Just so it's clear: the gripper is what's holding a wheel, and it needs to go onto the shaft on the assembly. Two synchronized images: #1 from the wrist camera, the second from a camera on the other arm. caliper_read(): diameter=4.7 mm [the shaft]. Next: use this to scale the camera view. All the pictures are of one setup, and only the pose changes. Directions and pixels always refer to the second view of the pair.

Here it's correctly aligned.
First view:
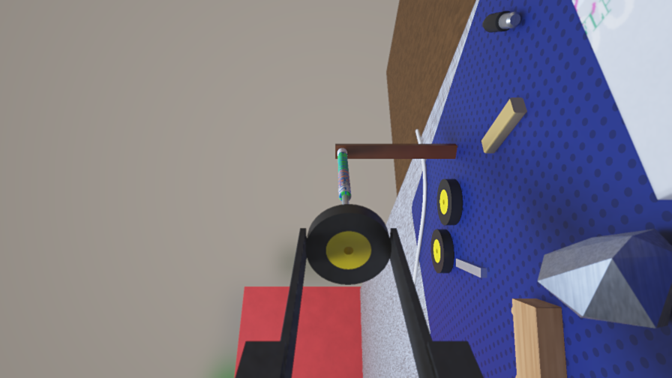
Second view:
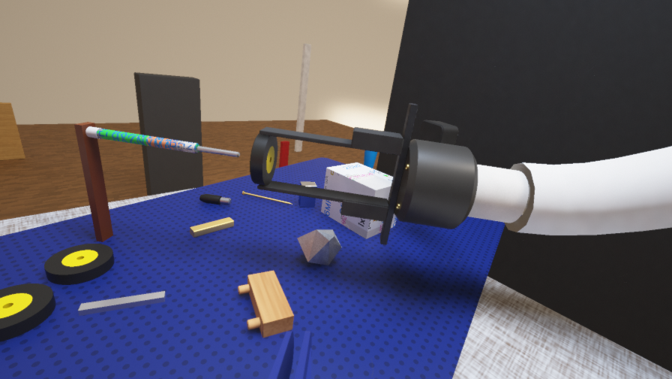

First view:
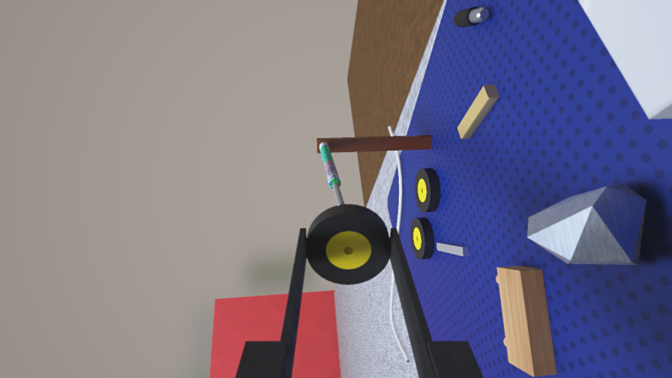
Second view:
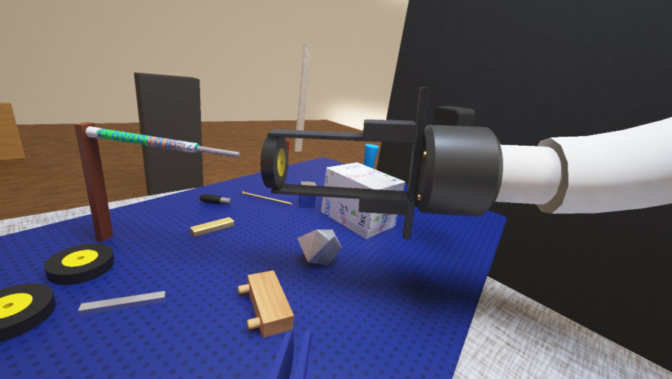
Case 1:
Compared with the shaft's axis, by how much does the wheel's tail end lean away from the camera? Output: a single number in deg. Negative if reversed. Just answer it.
-3

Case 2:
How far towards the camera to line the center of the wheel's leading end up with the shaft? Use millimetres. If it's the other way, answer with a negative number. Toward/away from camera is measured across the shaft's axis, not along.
-6

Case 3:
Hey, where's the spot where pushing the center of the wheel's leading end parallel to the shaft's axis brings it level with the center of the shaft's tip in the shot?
x=236, y=156

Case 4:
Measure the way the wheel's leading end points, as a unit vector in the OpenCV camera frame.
[-0.99, -0.06, 0.09]

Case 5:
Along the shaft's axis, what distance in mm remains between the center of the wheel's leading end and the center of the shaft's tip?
29 mm

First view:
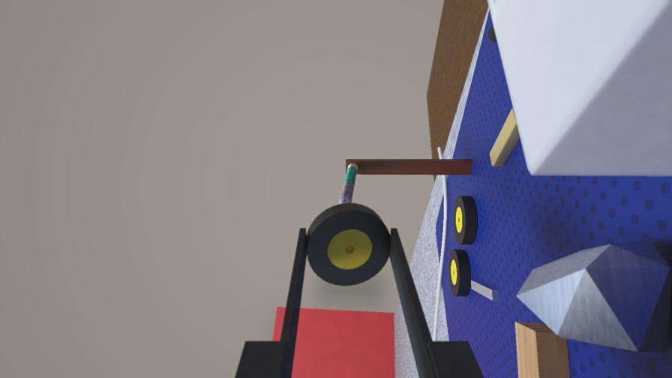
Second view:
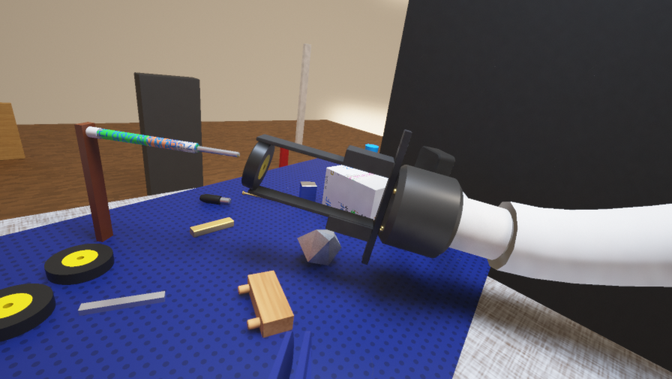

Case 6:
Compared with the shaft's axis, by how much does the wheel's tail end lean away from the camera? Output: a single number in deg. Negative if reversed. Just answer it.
4

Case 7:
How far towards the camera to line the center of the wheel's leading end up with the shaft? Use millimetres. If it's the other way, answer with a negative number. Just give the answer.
5

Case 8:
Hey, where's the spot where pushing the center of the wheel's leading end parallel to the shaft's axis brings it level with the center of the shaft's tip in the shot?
x=240, y=160

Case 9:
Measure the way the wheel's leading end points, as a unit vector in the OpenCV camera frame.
[-0.92, -0.39, -0.06]

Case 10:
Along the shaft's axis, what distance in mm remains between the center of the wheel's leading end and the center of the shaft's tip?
11 mm

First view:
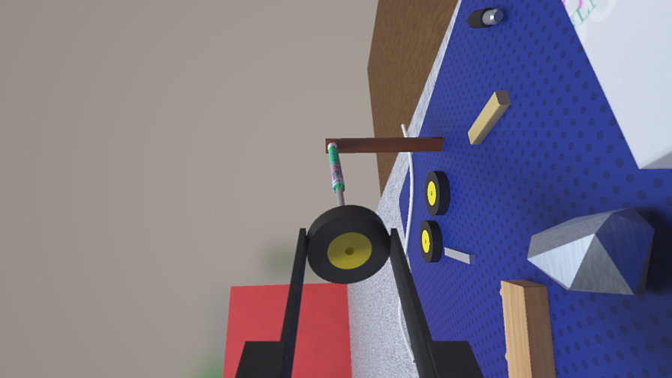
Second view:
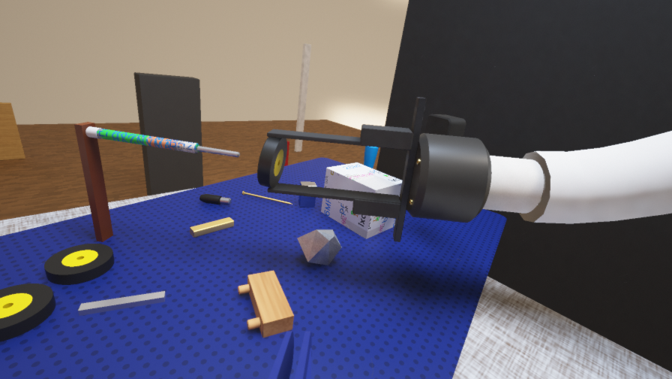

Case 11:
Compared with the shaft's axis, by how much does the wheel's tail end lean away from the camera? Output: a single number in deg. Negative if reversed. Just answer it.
-1

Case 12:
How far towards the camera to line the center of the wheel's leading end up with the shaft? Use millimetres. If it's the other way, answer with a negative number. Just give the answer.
-2

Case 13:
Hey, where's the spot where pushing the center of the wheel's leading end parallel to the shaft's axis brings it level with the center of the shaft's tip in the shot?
x=238, y=155

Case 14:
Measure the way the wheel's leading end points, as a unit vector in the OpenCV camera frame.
[-0.97, -0.25, 0.04]

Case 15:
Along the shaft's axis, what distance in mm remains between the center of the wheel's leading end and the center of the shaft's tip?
26 mm
